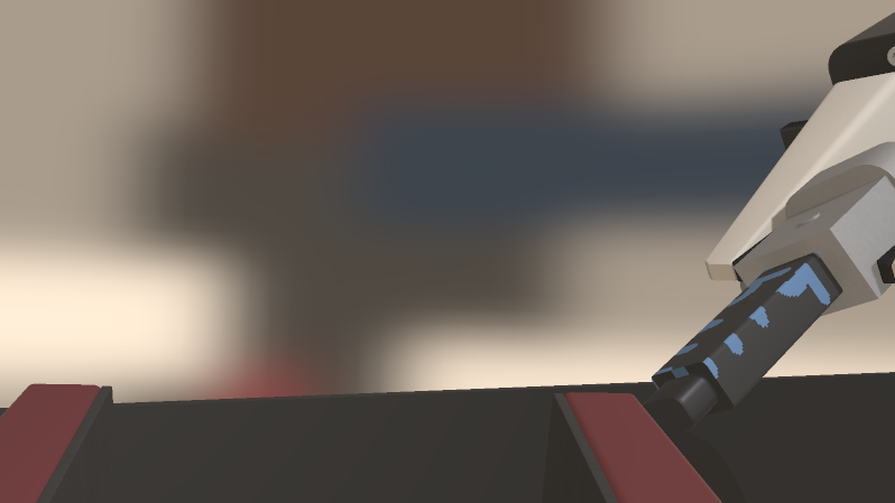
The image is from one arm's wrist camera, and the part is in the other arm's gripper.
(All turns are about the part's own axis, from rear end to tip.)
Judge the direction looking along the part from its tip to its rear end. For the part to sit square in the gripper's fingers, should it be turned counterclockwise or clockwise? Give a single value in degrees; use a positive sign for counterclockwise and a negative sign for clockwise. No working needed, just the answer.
-18
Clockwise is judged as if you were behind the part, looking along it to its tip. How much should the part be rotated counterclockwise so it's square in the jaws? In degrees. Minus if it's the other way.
+18
